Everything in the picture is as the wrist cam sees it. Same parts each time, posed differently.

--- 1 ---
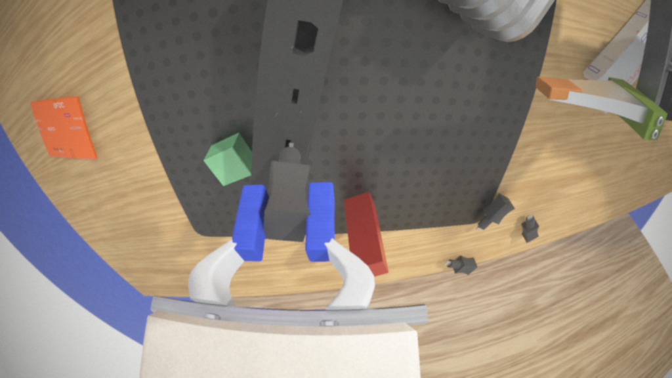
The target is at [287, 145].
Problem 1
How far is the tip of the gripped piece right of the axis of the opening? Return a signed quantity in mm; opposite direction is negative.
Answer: 1.6
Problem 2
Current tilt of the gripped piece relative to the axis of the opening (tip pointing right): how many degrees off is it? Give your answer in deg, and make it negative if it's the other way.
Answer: -2.2
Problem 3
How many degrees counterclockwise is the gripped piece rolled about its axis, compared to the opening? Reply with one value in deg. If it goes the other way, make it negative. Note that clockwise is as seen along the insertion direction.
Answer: -0.8

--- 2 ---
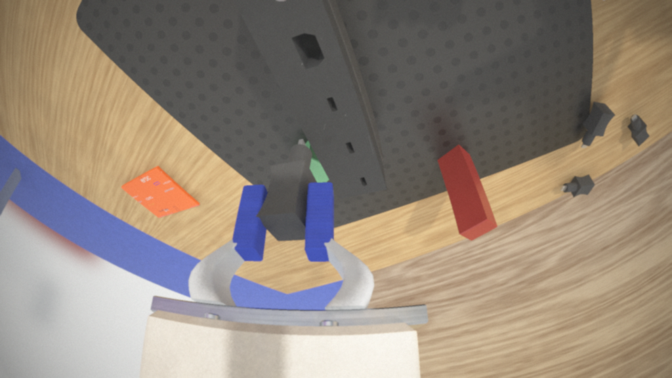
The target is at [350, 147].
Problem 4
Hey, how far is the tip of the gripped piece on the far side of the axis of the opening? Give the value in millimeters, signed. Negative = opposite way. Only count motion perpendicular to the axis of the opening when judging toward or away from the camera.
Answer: -1.6
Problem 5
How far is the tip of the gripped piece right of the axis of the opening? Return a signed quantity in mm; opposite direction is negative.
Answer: -22.2
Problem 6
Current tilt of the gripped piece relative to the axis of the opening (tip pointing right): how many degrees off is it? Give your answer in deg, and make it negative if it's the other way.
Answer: 3.8
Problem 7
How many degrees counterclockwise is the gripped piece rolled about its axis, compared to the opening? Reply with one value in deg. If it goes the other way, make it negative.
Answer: -2.1

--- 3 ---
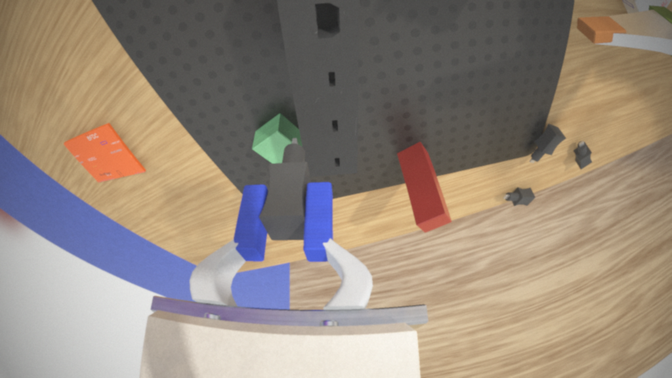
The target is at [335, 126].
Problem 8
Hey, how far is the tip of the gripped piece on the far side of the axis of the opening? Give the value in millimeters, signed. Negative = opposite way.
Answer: 4.5
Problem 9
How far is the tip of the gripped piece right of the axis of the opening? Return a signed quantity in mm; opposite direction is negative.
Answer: -18.8
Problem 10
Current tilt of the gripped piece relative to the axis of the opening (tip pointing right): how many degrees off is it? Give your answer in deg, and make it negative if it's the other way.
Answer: 3.3
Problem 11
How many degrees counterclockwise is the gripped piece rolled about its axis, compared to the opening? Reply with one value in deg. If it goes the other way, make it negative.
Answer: 0.0

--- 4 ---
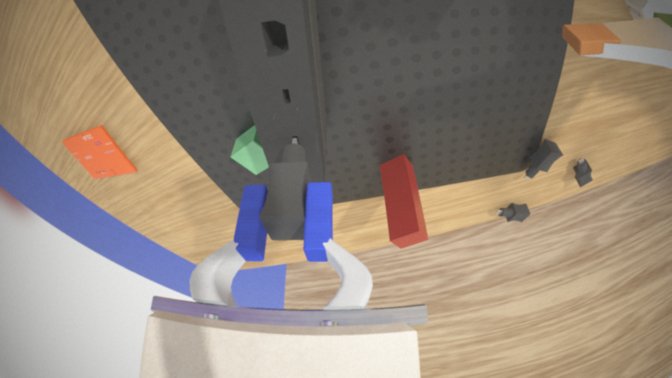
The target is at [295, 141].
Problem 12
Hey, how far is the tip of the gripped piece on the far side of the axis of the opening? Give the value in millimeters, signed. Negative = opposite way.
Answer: 0.0
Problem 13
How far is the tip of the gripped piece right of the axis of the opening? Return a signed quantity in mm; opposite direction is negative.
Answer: 0.0
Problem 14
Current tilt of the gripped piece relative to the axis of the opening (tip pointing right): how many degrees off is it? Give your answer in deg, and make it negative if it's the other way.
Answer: 0.0
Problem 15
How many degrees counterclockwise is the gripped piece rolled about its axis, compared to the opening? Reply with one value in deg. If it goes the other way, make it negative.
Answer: 0.0

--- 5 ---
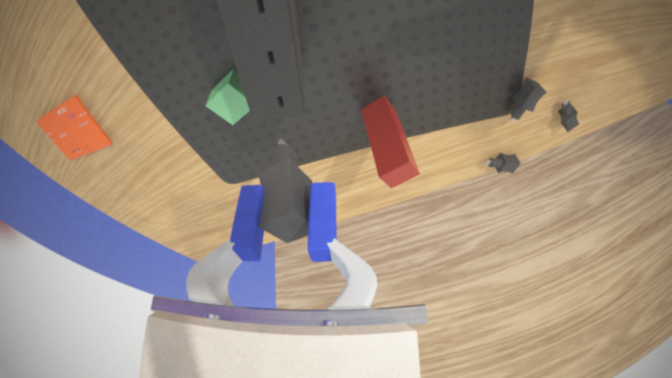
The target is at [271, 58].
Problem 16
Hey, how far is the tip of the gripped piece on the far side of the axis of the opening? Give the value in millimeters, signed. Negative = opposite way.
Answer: 31.9
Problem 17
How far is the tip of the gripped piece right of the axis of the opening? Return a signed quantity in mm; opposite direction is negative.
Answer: 9.4
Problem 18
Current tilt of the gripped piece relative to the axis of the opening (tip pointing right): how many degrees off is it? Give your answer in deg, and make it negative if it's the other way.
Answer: -3.4
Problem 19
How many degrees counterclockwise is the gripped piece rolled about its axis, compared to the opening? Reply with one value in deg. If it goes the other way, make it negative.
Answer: 23.3

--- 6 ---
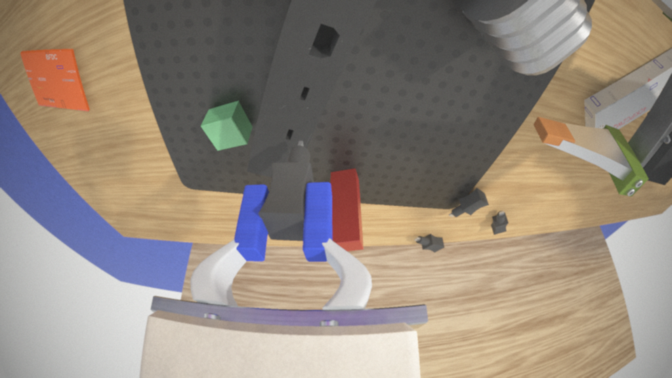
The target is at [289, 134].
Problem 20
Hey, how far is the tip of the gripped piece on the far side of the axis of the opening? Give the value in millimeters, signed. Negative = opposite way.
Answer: -2.0
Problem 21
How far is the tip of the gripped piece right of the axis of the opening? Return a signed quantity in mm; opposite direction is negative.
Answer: 6.6
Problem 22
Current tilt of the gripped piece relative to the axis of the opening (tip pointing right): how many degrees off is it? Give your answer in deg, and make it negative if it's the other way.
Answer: 4.2
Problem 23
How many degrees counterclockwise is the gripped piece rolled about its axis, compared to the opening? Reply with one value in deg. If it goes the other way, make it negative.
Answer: 24.0

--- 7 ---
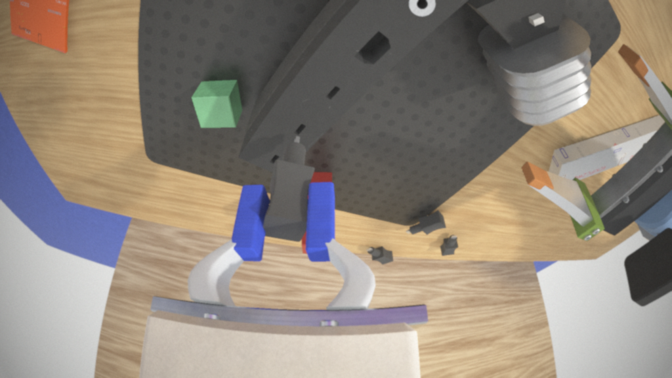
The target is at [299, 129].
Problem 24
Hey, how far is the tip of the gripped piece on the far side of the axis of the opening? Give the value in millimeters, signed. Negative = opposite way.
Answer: 2.0
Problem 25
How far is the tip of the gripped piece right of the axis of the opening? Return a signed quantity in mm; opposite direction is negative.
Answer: -0.9
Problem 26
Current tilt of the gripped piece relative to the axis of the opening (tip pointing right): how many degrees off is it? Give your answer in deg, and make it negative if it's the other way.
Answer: 1.2
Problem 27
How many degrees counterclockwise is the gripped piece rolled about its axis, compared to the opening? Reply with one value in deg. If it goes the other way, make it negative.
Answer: 19.1
